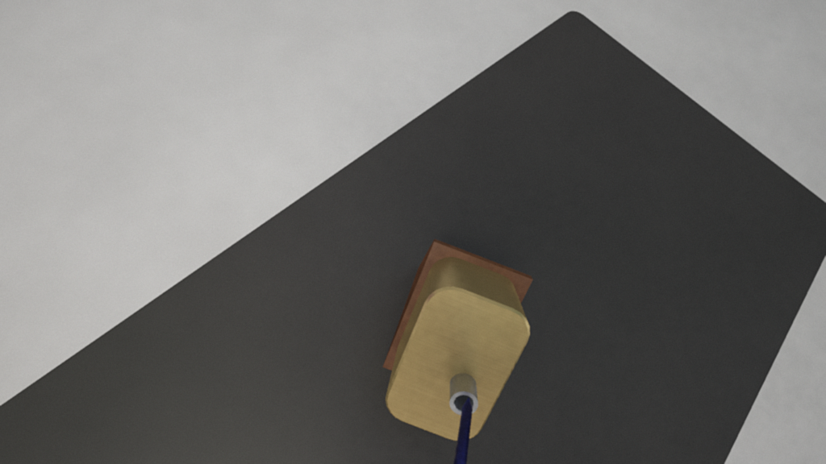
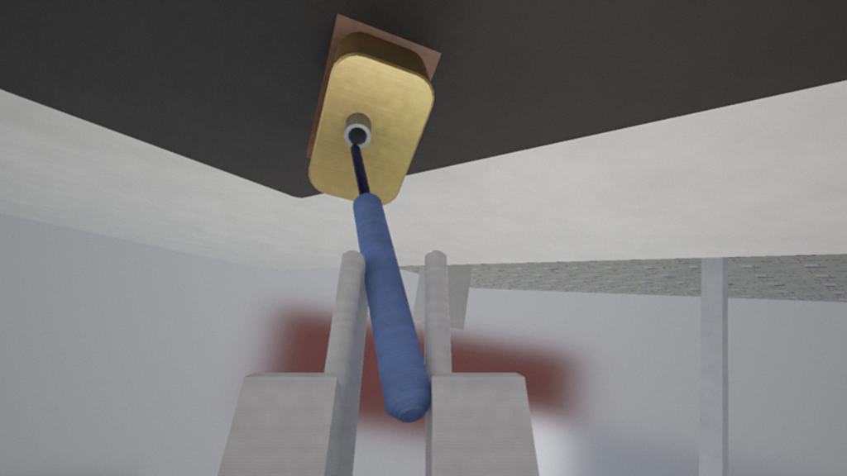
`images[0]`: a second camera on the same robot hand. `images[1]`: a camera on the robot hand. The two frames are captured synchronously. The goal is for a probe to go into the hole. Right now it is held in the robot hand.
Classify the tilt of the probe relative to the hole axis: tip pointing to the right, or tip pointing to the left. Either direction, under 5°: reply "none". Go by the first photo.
Right

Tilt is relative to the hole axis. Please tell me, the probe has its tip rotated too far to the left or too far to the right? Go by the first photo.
Too far to the right.

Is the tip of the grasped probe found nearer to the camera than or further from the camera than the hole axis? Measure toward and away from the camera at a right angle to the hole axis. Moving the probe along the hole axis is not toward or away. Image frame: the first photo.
Nearer

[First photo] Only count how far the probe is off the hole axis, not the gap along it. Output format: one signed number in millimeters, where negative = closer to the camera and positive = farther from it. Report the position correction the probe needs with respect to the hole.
2

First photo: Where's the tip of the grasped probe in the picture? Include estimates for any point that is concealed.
[468, 398]

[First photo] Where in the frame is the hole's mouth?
[463, 403]

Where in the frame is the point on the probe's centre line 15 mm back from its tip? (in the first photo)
[464, 432]

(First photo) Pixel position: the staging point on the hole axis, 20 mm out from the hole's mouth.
[466, 452]

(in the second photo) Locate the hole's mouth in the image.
[357, 136]

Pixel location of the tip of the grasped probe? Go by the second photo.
[354, 142]

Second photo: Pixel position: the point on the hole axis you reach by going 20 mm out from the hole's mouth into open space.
[355, 164]

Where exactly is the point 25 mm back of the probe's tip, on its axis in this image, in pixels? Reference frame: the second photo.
[361, 178]

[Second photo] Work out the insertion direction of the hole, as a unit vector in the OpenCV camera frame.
[-0.10, -0.62, 0.78]

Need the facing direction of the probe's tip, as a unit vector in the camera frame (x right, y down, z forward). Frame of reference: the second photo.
[-0.22, -0.60, 0.77]

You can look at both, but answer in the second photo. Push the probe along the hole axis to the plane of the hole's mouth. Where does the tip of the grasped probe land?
[354, 142]

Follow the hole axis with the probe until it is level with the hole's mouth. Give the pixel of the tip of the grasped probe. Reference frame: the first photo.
[468, 397]

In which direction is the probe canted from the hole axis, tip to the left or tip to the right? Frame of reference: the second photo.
Left

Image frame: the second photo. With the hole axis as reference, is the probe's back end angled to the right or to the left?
Right

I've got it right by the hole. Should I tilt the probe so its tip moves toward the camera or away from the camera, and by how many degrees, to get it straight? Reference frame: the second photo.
Tip toward the camera, 2°
